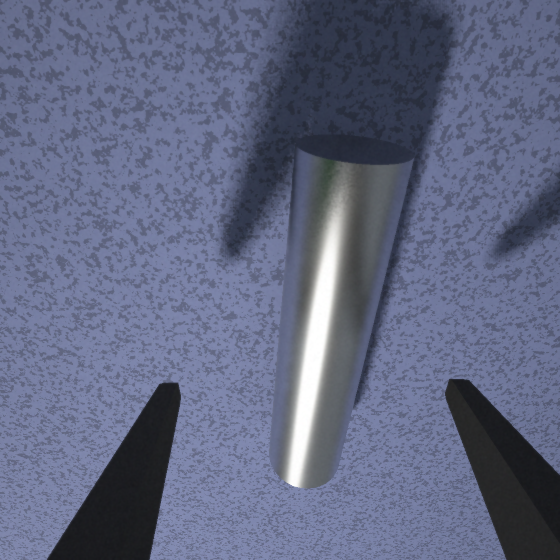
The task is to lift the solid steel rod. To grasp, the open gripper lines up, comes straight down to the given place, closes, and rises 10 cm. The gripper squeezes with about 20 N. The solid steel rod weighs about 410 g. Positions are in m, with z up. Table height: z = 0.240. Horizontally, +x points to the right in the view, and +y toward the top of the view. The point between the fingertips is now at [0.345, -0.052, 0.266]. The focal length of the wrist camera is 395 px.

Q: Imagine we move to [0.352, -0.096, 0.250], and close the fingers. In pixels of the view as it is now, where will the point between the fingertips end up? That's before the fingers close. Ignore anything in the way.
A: [323, 436]

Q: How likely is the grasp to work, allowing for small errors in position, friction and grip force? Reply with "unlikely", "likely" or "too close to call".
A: too close to call

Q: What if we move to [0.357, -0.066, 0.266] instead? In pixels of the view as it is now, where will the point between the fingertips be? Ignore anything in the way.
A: [354, 422]
